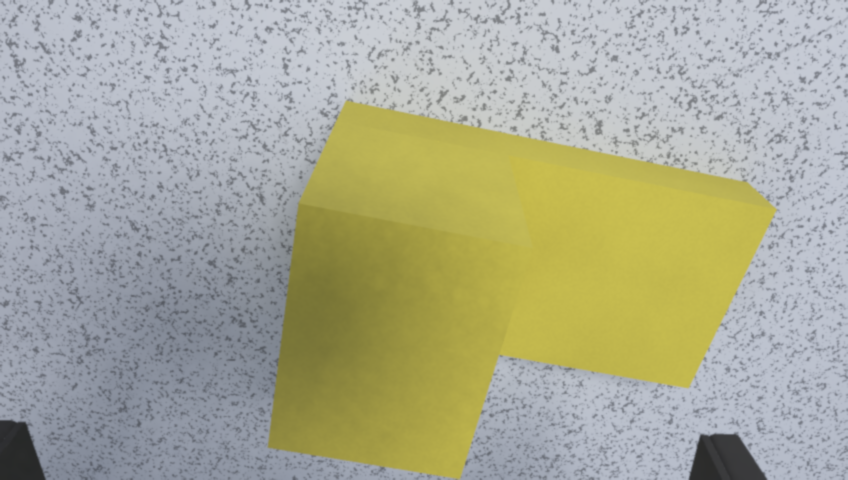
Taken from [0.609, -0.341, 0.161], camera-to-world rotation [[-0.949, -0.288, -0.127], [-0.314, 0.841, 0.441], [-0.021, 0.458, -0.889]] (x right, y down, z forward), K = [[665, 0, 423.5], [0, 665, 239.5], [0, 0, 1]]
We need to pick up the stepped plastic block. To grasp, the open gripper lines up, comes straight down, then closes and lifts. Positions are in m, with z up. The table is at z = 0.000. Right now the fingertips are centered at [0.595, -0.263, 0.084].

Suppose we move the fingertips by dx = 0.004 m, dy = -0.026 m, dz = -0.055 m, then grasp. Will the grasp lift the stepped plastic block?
Yes

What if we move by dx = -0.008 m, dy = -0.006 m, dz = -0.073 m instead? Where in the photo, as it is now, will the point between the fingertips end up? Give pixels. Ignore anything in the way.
[427, 234]

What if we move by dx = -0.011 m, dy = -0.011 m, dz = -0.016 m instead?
[450, 364]
